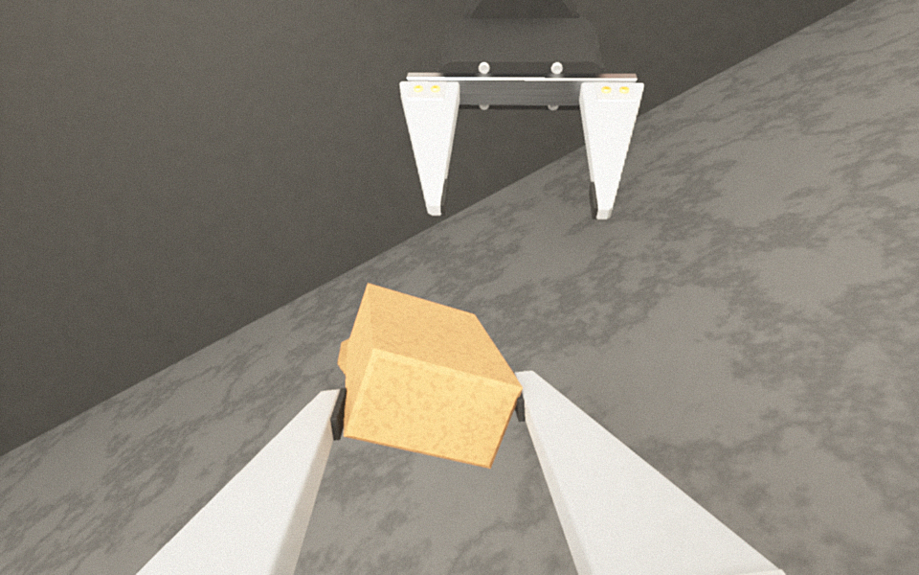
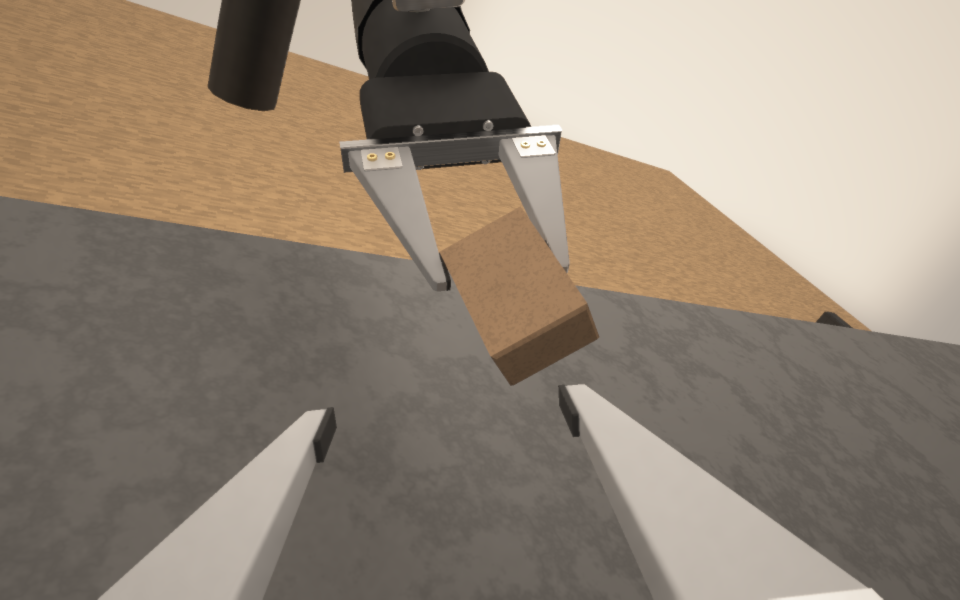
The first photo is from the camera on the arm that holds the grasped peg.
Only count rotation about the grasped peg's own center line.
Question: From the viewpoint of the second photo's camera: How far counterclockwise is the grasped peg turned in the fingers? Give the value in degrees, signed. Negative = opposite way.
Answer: 24

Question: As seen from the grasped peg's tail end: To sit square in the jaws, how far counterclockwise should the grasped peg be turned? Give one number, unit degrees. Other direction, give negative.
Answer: 24

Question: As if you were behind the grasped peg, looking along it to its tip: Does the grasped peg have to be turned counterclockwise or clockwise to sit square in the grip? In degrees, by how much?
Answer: 24° counterclockwise
